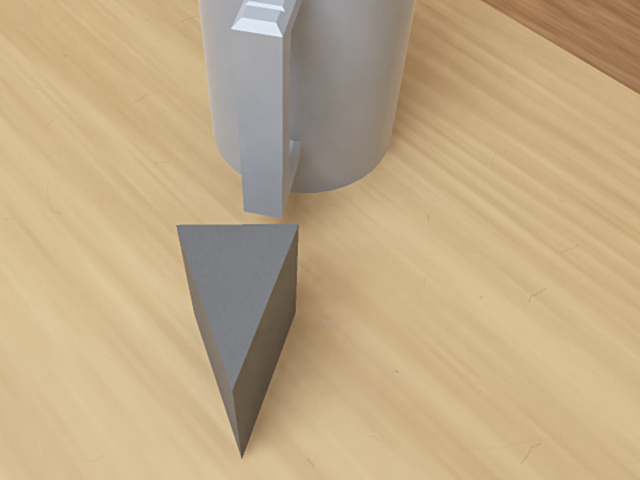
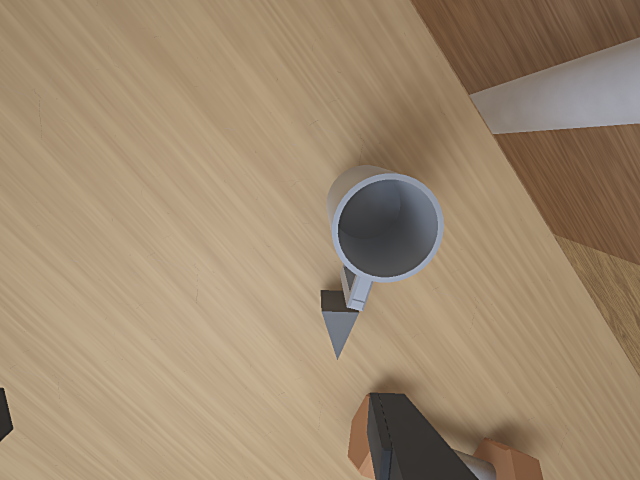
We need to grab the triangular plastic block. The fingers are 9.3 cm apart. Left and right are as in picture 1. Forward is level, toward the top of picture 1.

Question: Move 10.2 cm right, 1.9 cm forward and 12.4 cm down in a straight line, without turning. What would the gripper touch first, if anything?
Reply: Nothing
